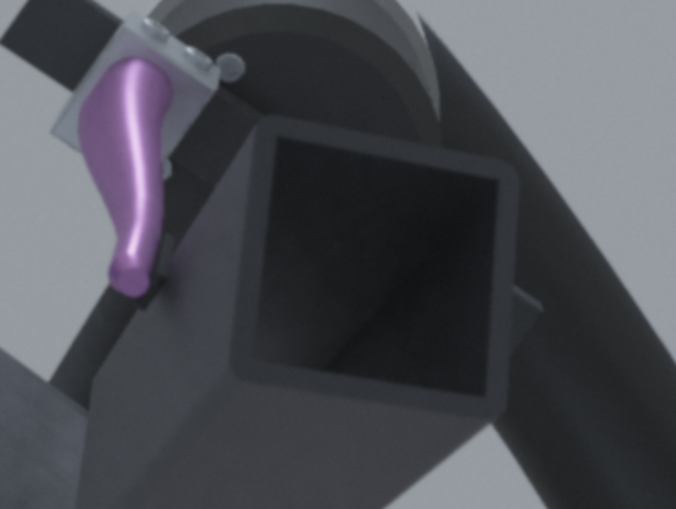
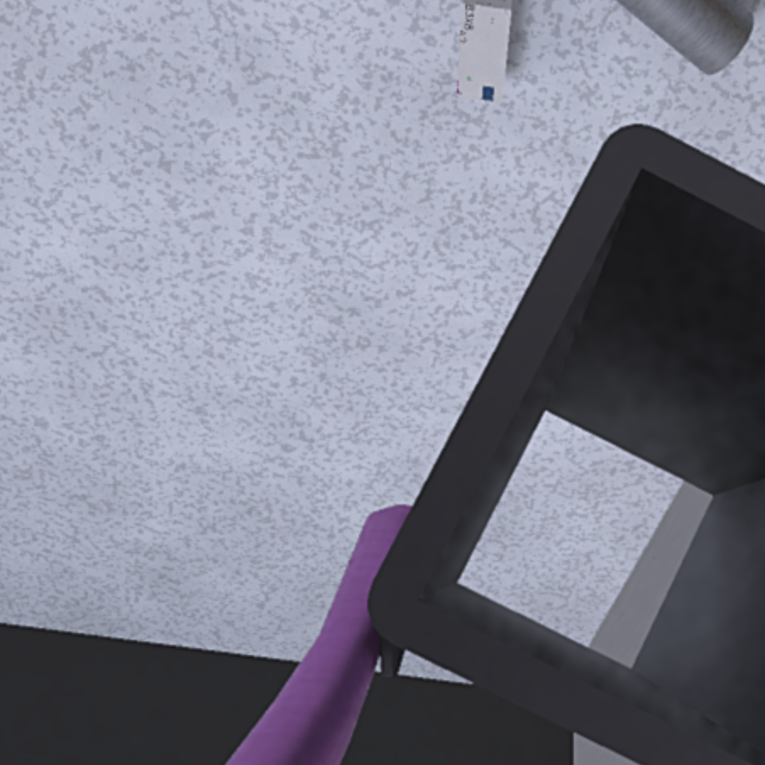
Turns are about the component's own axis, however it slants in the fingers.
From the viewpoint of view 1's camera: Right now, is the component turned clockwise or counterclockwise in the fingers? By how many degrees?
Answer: Counterclockwise, 22 deg
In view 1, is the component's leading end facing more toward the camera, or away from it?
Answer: Toward
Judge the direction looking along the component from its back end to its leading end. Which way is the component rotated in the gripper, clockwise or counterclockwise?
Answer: Clockwise
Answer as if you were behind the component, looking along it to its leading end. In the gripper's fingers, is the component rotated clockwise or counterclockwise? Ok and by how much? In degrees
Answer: Clockwise, 22 deg
